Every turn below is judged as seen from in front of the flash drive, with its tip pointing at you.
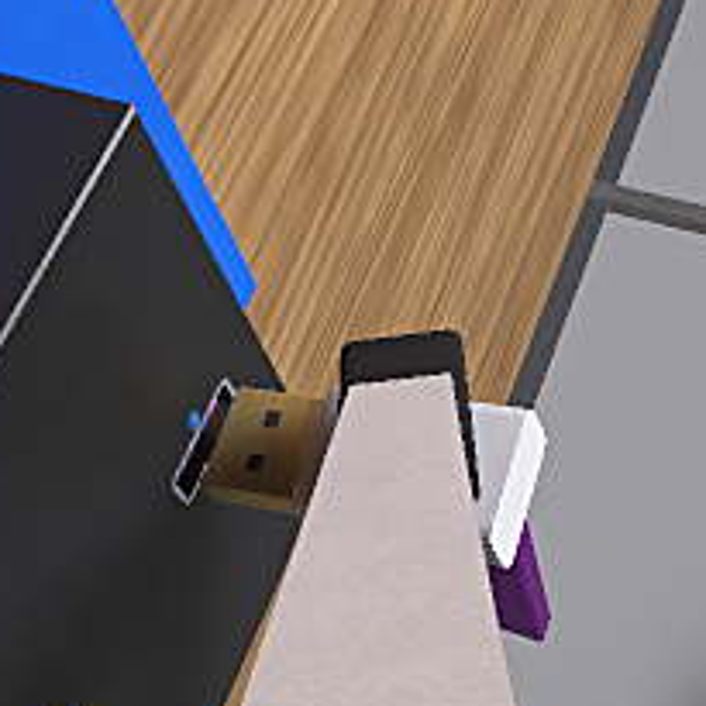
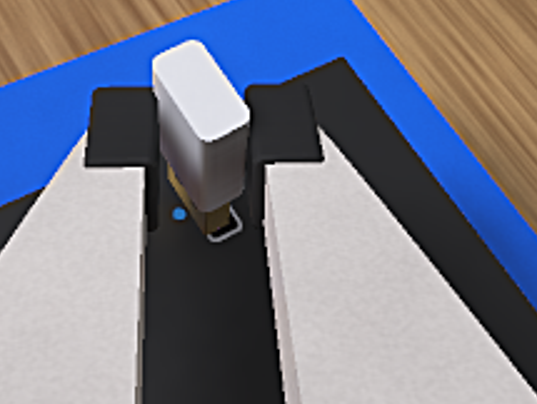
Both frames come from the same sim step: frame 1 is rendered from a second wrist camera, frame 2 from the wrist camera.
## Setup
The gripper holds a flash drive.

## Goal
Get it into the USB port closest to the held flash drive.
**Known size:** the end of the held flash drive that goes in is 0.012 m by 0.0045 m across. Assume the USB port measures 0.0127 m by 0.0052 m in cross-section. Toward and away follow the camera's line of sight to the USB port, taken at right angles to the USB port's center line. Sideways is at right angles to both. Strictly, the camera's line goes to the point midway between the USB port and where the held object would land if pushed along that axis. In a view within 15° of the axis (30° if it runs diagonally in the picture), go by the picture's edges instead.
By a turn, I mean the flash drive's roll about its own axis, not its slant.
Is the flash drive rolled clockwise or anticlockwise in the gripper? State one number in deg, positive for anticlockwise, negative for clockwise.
-29
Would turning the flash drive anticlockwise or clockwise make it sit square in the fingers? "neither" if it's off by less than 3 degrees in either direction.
anticlockwise
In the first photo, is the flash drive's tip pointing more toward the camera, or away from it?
away
